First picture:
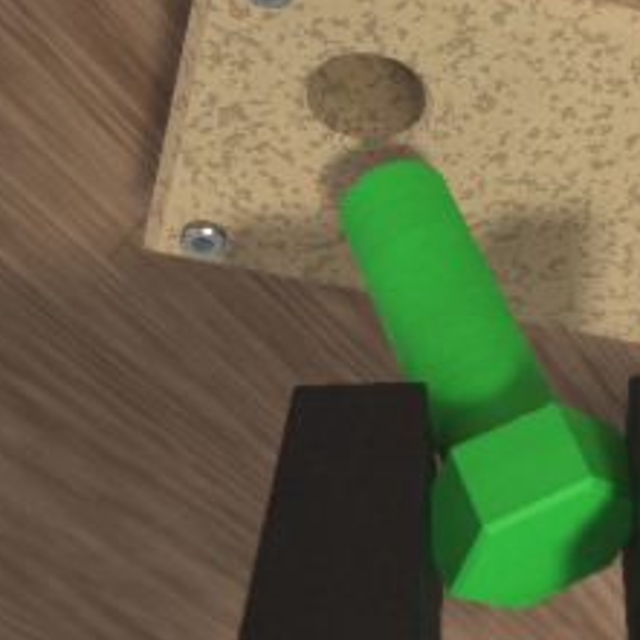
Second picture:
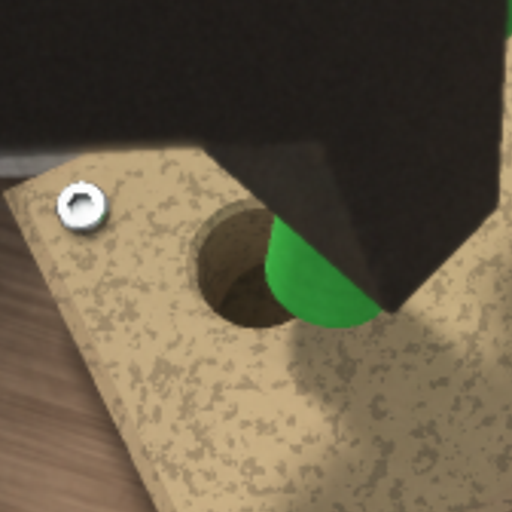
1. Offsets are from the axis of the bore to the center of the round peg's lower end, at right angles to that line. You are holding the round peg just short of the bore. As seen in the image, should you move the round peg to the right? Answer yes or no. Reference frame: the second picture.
No
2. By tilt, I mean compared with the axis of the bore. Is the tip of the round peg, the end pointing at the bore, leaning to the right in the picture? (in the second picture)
No
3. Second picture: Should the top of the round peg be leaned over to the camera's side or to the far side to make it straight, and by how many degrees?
To the camera's side, 11 degrees.
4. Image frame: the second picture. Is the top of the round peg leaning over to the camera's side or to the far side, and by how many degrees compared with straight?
To the far side, 11 degrees.
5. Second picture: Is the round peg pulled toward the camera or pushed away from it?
pulled
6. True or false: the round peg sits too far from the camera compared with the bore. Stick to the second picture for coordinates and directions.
False
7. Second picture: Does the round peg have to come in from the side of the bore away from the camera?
No
